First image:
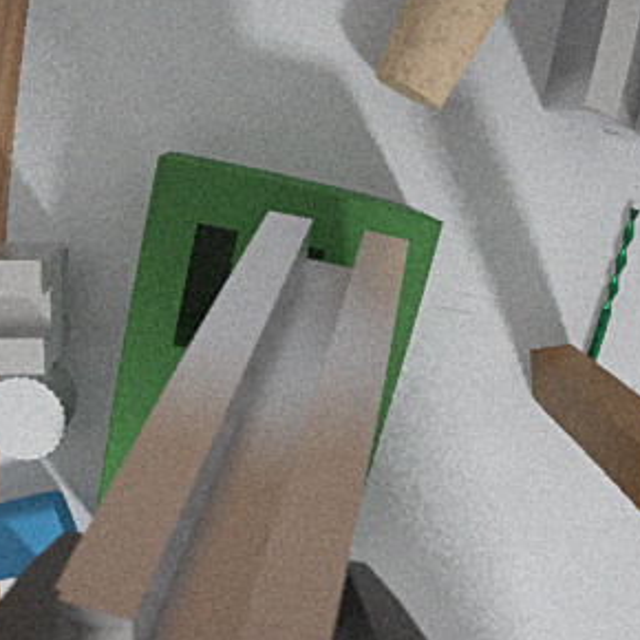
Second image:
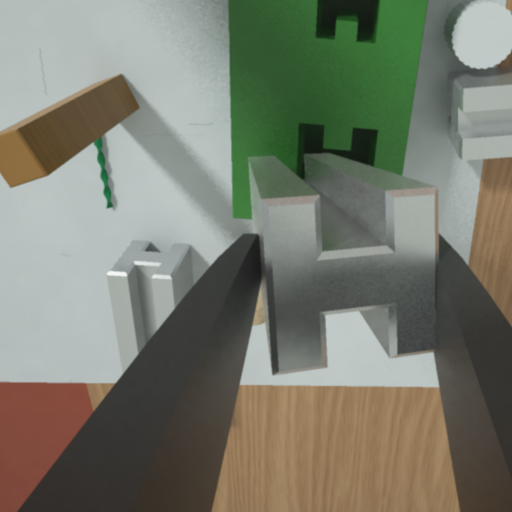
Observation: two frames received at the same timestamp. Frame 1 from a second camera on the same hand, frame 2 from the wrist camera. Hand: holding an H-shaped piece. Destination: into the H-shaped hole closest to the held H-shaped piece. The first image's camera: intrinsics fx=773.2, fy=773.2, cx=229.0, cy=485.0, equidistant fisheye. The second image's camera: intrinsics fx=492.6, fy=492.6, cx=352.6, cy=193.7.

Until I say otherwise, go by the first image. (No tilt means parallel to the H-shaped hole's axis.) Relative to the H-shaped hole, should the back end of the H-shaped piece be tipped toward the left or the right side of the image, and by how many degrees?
Toward the right side, 15 degrees
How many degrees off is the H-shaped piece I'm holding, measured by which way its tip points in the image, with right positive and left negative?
15°
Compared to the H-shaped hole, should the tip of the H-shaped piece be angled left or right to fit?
Left.
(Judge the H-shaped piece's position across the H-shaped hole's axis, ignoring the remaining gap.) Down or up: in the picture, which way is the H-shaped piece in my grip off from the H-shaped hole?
up
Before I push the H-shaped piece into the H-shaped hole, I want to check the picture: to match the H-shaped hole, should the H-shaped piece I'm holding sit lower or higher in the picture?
lower
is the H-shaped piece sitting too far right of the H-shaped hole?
yes
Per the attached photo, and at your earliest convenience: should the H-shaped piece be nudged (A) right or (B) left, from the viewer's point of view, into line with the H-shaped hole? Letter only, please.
B
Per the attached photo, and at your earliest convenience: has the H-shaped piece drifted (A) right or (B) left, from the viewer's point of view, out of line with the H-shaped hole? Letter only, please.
A
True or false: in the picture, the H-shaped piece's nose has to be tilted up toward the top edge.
False
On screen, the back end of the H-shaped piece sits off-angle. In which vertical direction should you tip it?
Up
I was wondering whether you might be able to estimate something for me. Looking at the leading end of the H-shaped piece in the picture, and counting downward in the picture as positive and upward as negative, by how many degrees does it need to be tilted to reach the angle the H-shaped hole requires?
+16°
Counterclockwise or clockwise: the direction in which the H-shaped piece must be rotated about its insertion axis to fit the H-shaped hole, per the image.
clockwise
